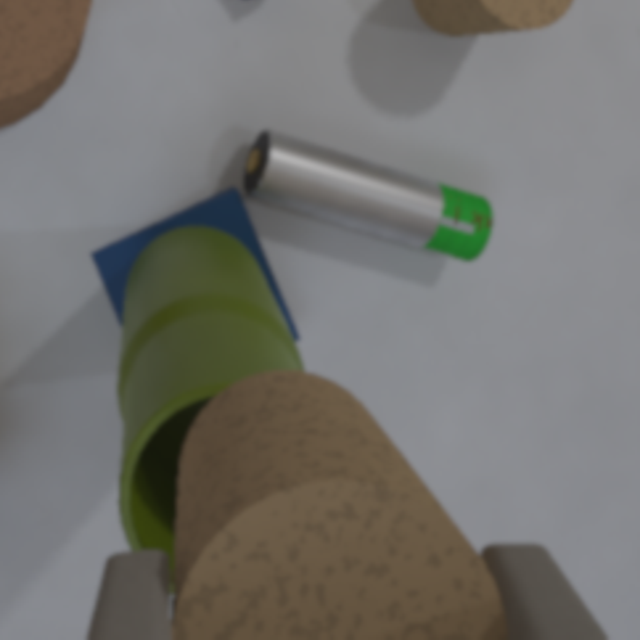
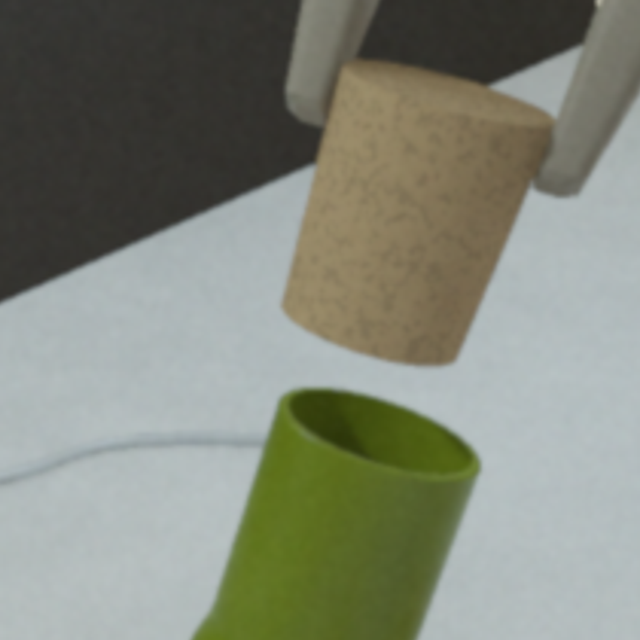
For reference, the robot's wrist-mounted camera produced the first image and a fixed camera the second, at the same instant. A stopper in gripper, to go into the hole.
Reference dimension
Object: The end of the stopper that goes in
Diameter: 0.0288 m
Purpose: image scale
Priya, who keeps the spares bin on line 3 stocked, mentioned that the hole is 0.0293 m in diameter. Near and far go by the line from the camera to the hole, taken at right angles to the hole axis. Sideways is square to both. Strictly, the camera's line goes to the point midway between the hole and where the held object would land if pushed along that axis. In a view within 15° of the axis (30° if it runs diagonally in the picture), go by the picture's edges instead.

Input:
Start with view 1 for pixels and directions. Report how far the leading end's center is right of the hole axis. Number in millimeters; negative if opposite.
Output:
7.7
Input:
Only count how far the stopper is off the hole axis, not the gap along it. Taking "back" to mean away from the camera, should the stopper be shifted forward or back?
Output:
back
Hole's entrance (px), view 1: (231, 497)
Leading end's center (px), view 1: (285, 477)
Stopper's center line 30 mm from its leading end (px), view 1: (326, 607)
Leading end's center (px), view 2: (368, 329)
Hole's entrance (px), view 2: (379, 430)
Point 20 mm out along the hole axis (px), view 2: (419, 314)
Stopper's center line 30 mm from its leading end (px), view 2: (431, 140)
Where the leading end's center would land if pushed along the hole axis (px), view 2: (332, 436)
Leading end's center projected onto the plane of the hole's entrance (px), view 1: (268, 424)
